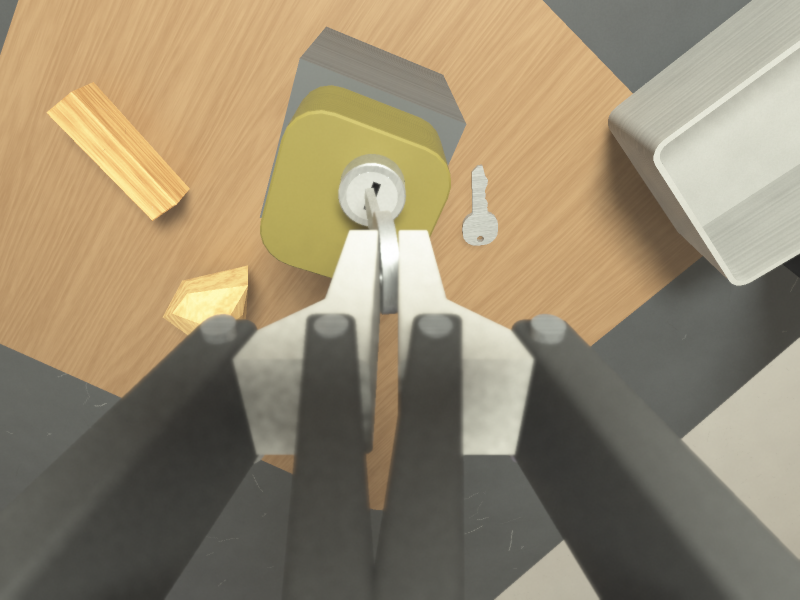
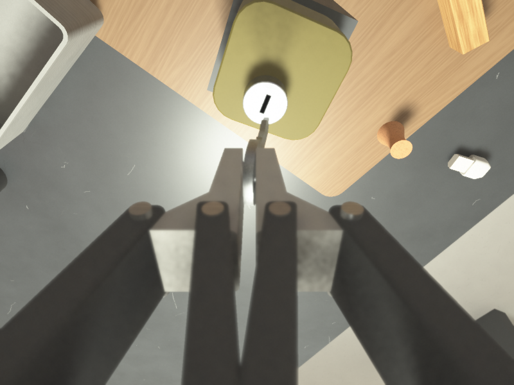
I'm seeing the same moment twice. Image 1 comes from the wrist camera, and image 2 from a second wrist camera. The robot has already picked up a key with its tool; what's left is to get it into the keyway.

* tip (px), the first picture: (368, 199)
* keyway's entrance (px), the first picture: (372, 196)
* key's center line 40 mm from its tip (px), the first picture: (387, 270)
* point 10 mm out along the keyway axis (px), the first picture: (371, 211)
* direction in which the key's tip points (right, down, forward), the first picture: [-0.14, -0.51, 0.85]
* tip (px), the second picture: (266, 120)
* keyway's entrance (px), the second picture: (265, 104)
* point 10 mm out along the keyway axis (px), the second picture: (265, 114)
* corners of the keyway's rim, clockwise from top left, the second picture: (266, 93), (271, 95), (263, 114), (258, 112)
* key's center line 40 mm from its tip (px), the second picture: (250, 178)
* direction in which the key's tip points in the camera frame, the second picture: [0.14, -0.63, 0.77]
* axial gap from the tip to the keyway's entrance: 9.2 mm
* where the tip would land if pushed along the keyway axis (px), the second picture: (266, 110)
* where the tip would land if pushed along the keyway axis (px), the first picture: (369, 186)
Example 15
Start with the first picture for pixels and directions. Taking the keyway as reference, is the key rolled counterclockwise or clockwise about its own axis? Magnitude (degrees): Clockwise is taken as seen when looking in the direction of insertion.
counterclockwise, 21 degrees
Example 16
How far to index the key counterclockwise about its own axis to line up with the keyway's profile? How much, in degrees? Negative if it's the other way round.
-21
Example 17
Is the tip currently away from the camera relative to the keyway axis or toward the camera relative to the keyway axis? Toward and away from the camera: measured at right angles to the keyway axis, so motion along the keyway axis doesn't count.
toward
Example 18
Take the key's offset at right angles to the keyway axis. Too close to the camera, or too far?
Too close.
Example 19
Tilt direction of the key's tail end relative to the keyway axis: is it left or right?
right
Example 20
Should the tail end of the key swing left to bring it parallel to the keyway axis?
yes
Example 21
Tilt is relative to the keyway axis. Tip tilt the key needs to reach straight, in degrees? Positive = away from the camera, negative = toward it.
-3°
